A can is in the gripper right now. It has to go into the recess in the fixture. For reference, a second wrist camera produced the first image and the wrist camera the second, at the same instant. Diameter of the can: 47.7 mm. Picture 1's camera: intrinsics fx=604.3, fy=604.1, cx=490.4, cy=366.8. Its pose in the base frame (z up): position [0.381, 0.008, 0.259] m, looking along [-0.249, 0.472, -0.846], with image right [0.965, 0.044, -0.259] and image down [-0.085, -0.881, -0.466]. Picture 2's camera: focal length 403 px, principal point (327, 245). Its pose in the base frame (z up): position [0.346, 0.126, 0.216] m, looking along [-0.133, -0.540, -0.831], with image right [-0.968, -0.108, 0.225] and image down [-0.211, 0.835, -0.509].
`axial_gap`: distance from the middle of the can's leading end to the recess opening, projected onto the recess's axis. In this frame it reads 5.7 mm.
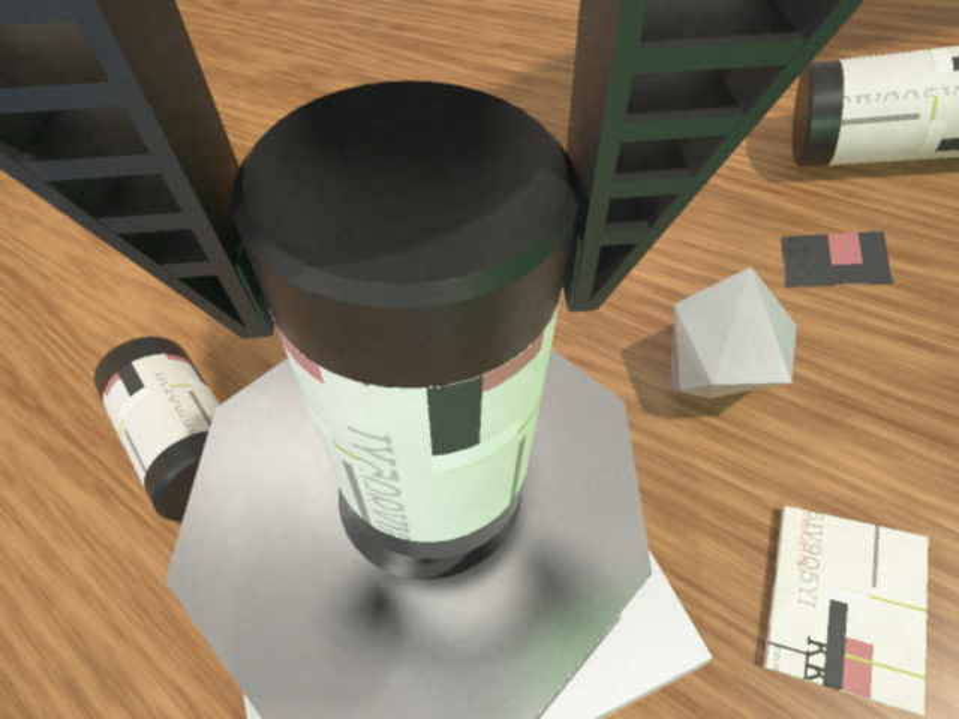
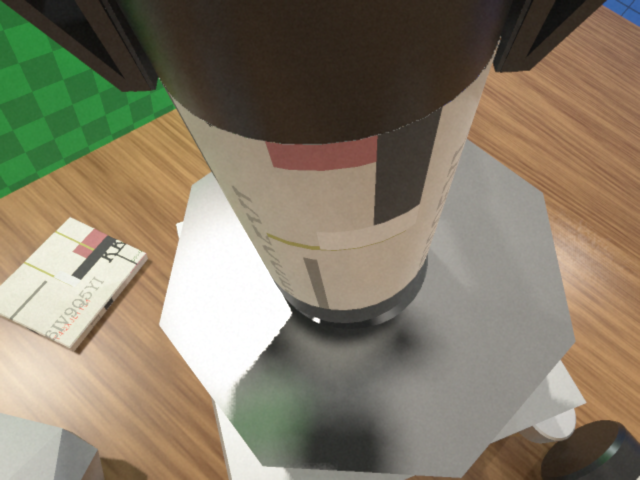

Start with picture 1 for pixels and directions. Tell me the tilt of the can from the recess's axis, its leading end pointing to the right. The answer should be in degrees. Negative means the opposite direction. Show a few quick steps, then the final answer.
Leading end at (434, 472)
50 mm back along its center line: (425, 362)
If it were straight, that would be at (412, 362)
The difference has a component of 12.1 px to the right
At about 5.07 px/mm, that's 12.1 / 5.07 = 2.4 mm
Its tail end leans asin(2.4 / 50) = 3° that way, so its leading end points to the left
=> -3

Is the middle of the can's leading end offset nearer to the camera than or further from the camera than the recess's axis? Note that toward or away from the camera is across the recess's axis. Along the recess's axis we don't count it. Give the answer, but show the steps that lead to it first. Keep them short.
Picture 1: leading end at (434, 472), recess at (430, 486)
Picture 2: leading end at (344, 248), recess at (349, 252)
Let g be the gap along the axis, d the offset away from picture 1's camera, and s the offset to the right in picture 1
s ≈ 1.8 mm
In picture 1 it looks 3.4 mm out along the axis: 0.42 g + 0.91 d - 0.01 s = 3.4
In picture 2 it looks 1.0 mm out along the axis: 0.42 g - 0.88 d - 0.22 s = 1.0
Solving: g = 5.7 mm, d = 1.1 mm
=> further
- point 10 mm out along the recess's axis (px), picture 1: (427, 470)
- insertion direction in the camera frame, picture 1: [0.01, 0.58, 0.82]
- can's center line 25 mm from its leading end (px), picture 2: (340, 205)
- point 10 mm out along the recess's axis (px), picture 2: (350, 237)
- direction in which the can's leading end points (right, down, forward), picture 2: [0.08, 0.44, 0.90]
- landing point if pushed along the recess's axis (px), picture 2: (344, 256)
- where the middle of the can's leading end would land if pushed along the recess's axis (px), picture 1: (436, 481)
